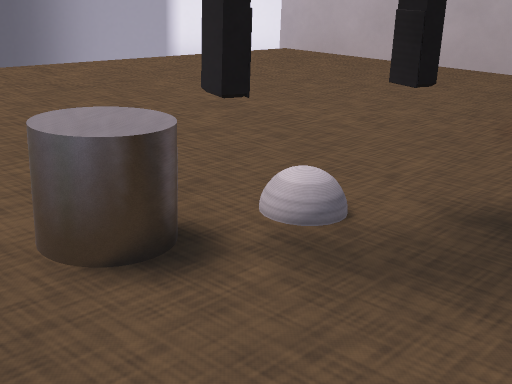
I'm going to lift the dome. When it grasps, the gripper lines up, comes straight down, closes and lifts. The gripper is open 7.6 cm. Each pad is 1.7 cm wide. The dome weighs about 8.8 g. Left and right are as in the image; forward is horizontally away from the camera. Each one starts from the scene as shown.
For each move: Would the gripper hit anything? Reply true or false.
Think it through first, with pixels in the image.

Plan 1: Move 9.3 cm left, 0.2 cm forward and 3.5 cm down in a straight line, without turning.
Path of the gripper's tip: (326, 89) to (90, 168)
Height above the table: 5.5 cm to 1.9 cm
After 2.8 cm, a finger hits the steel cylinder at (173, 123).
Answer: true

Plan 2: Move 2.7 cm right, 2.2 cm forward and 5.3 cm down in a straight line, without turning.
Path of the gripper's tip: (326, 89) to (374, 202)
Height above the table: 5.5 cm to 0.2 cm
After 5.0 cm, a finger hits the dome at (279, 186).
Answer: true

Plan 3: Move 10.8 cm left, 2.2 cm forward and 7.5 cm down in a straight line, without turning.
Path of the gripper's tip: (326, 89) to (70, 237)
Height above the table: 5.5 cm to -2.0 cm
After 1.9 cm, a finger hits the steel cylinder at (172, 116).
Answer: true
